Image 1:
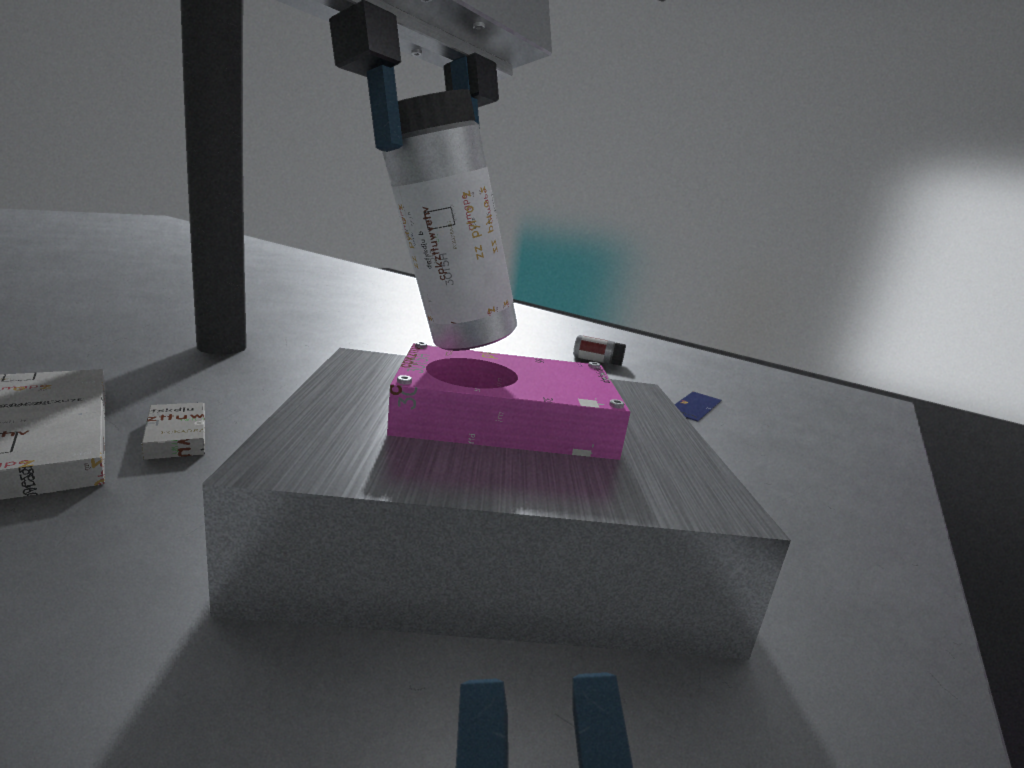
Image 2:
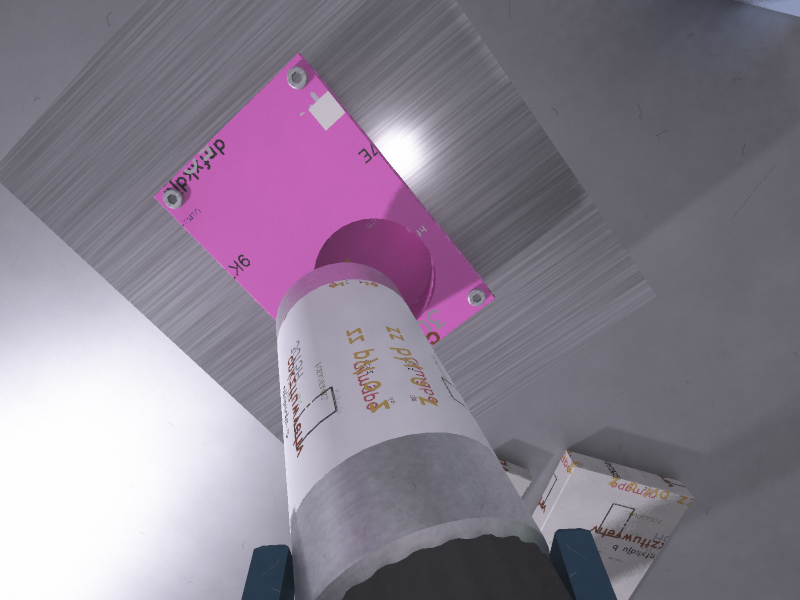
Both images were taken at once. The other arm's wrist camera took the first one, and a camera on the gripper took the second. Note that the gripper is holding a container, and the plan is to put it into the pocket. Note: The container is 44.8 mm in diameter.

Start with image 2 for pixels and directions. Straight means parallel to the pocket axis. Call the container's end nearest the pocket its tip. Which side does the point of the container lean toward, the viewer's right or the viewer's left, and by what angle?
The viewer's left, 17.9°

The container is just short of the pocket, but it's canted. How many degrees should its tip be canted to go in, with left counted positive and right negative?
-17.9°

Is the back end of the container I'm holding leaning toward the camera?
No.

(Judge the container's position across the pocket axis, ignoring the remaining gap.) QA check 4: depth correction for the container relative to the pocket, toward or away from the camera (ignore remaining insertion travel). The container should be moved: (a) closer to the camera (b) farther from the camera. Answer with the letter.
a

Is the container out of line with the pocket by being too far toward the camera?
No

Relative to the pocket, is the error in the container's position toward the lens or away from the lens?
Away from the lens

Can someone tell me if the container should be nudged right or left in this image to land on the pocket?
It should be nudged right.

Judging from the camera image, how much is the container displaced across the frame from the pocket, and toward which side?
8 mm toward the left
